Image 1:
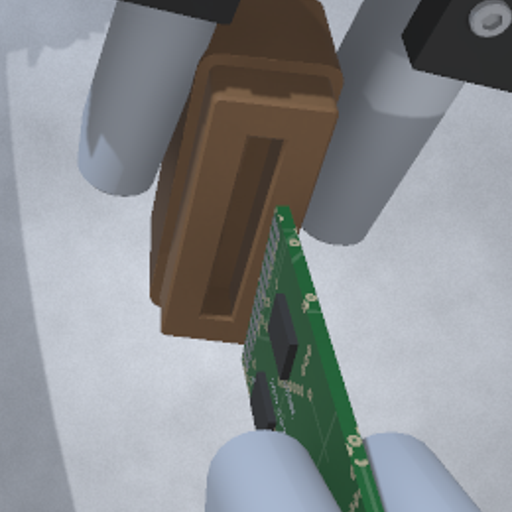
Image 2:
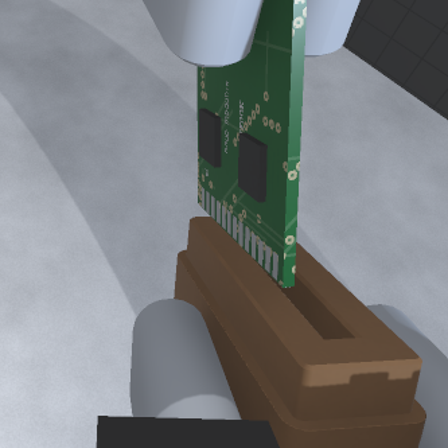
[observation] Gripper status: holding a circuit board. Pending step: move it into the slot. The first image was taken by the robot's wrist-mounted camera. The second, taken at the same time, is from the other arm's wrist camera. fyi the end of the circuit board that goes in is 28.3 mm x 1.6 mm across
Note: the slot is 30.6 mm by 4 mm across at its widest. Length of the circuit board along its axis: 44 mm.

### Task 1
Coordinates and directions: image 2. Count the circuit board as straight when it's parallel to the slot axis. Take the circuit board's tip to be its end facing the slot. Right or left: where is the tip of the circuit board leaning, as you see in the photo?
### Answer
right
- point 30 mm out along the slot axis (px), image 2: x=312, y=61
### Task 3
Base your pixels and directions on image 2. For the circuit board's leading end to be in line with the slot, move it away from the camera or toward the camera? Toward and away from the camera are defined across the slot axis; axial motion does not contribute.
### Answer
toward
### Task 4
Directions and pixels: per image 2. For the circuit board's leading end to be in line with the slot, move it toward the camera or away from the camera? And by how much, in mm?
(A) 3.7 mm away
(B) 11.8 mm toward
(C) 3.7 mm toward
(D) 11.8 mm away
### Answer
C
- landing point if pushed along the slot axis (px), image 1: x=261, y=274
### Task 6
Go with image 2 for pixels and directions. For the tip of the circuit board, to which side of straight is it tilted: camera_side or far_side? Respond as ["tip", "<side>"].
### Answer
["tip", "far_side"]
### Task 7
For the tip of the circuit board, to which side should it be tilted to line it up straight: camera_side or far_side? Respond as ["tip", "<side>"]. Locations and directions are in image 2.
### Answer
["tip", "camera_side"]
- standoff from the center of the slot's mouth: 2.2 mm
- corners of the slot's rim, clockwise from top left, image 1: x=249, y=138, x=284, y=142, x=231, y=319, x=202, y=315
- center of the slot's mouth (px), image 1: x=239, y=236
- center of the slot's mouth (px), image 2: x=282, y=273
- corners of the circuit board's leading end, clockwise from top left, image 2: x=197, y=205, x=206, y=203, x=294, y=287, x=282, y=289
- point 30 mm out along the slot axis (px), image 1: x=259, y=431
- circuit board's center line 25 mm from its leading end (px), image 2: x=241, y=74
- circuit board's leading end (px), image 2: x=239, y=240
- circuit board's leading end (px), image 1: x=263, y=286
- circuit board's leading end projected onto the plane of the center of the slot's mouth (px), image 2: x=237, y=254
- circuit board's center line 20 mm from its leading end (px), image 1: x=295, y=413
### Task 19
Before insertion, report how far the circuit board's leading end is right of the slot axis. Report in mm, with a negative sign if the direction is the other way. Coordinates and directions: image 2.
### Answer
-6.5
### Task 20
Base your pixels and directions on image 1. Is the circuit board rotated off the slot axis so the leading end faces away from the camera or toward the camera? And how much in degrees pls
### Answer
toward, 1°
